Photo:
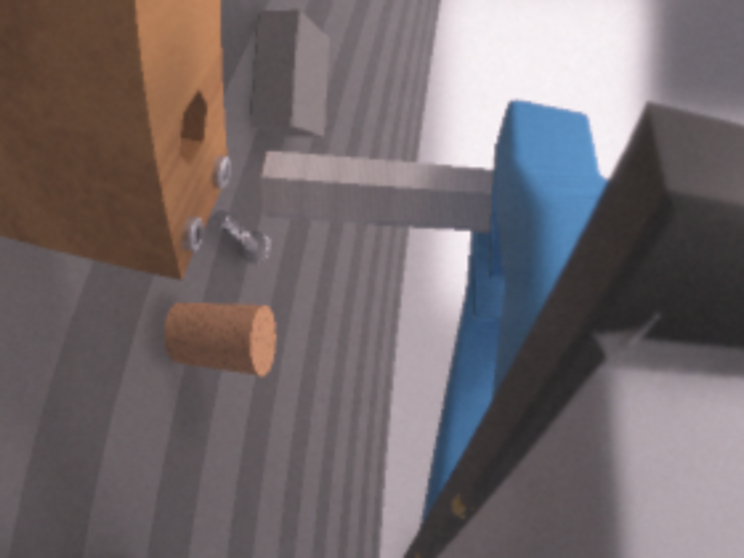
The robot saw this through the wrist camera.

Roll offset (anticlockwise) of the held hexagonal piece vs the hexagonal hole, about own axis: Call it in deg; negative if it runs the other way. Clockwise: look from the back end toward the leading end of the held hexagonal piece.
4
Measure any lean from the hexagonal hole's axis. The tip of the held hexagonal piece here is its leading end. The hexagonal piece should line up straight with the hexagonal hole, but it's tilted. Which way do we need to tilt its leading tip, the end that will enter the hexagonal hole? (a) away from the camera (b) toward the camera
a
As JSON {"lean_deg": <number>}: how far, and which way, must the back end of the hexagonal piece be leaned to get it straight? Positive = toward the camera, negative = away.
{"lean_deg": 3}
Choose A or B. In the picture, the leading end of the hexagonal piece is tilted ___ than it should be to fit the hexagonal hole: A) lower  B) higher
A
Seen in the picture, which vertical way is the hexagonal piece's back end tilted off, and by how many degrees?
Up, 6°
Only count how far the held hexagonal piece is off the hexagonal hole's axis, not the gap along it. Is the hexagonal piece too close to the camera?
No.
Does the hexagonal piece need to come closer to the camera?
Yes.
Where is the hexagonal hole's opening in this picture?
(194, 128)
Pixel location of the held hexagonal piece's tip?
(264, 184)
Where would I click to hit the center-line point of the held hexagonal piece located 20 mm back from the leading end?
(387, 193)
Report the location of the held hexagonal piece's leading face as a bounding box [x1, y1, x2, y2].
[258, 152, 270, 216]
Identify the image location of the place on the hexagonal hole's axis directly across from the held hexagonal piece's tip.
(263, 140)
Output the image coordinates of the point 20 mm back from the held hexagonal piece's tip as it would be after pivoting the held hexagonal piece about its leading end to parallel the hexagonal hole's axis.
(385, 206)
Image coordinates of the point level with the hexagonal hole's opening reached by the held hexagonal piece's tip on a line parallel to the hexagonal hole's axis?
(199, 172)
